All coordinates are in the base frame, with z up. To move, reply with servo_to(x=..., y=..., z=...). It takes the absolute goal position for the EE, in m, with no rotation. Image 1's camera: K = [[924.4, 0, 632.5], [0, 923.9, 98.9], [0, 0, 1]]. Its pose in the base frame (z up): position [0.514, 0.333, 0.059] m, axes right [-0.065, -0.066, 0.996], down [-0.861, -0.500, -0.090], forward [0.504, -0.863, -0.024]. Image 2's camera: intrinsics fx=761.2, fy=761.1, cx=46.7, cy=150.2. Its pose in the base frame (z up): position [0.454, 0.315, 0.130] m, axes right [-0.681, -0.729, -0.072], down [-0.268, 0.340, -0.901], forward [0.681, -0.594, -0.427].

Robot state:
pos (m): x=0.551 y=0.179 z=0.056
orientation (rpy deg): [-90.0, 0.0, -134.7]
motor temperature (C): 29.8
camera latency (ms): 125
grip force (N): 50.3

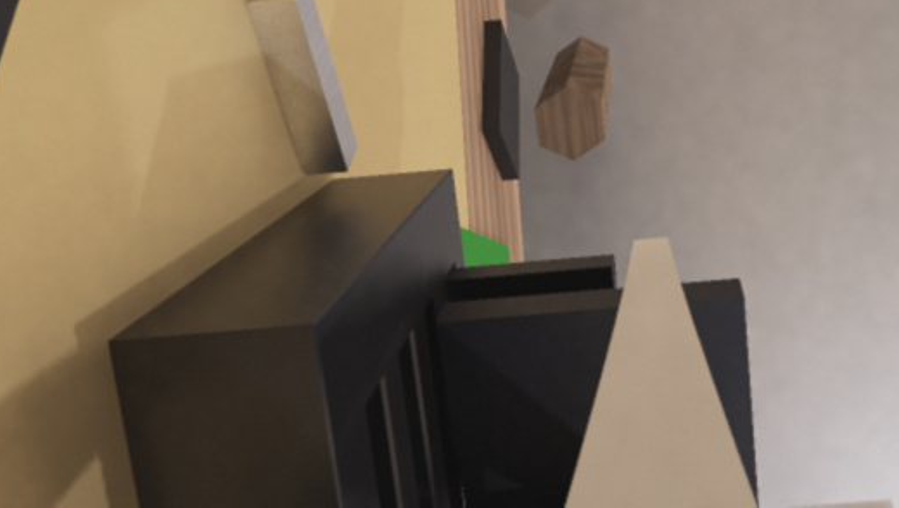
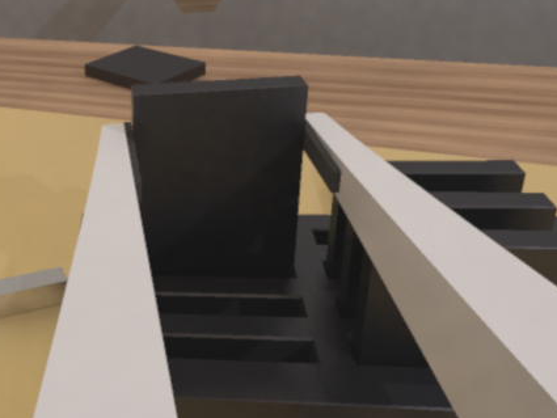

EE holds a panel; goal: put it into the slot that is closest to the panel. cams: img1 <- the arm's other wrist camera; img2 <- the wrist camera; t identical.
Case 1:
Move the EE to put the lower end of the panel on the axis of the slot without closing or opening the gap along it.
servo_to(x=0.551, y=0.179, z=0.056)
